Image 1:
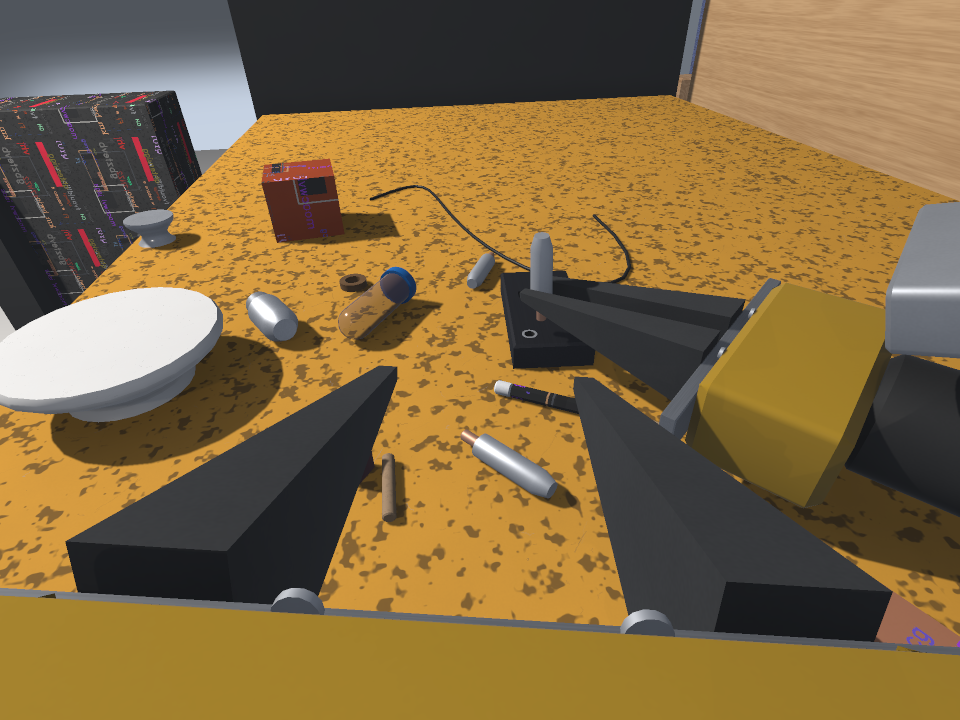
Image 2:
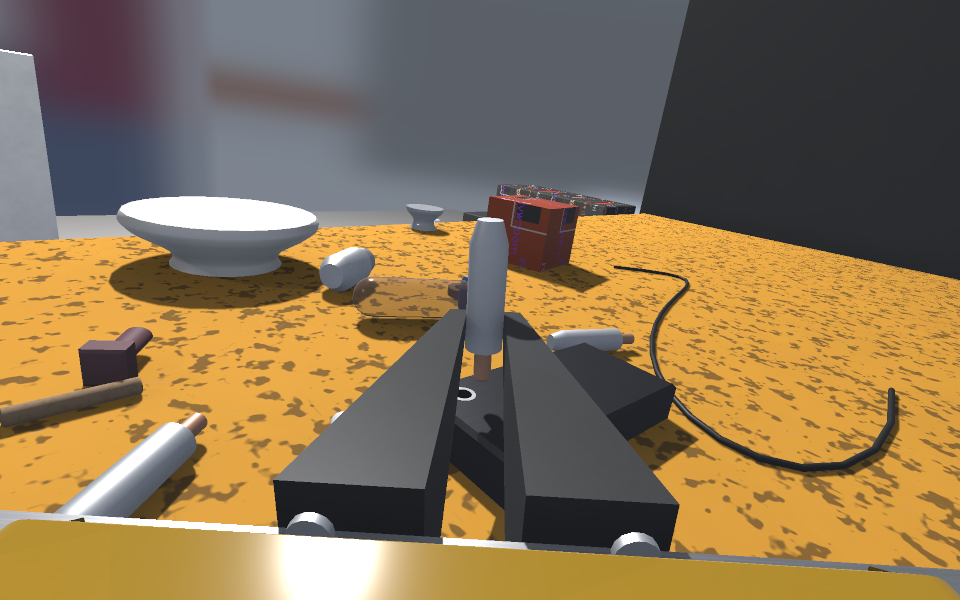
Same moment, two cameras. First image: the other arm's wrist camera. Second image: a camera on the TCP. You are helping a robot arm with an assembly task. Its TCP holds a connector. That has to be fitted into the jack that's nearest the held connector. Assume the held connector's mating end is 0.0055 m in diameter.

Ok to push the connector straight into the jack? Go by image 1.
Not yet. Tilt the connector's top 2 deg right and 4 deg farther from the camera, pivoting on its bottom. Move the connector 6 mm left and 2 mm closer to the camera. Then slide it straight in.
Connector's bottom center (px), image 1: (541, 319)
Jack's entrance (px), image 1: (529, 333)
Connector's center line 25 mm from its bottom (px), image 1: (541, 280)
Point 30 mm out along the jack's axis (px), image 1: (531, 286)
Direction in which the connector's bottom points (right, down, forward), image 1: [0.07, 0.77, 0.63]
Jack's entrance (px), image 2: (463, 393)
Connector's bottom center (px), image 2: (481, 378)
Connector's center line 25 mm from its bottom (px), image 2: (485, 305)
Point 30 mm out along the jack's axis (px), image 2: (474, 309)
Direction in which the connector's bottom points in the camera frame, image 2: [-0.05, 0.95, 0.32]
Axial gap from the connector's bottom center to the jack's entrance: 8 mm
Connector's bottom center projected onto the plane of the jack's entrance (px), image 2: (478, 402)
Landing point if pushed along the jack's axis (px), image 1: (540, 332)
